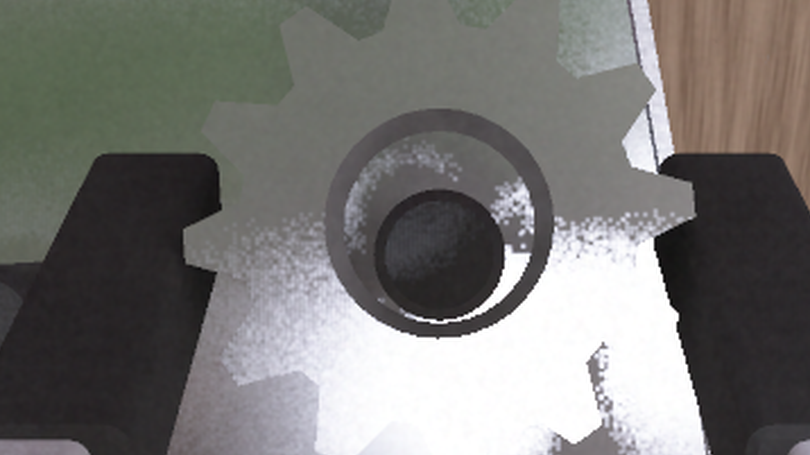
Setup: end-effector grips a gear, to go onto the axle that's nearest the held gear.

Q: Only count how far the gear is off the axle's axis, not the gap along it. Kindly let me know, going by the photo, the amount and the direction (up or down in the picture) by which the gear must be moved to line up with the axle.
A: Down, 2.4 mm
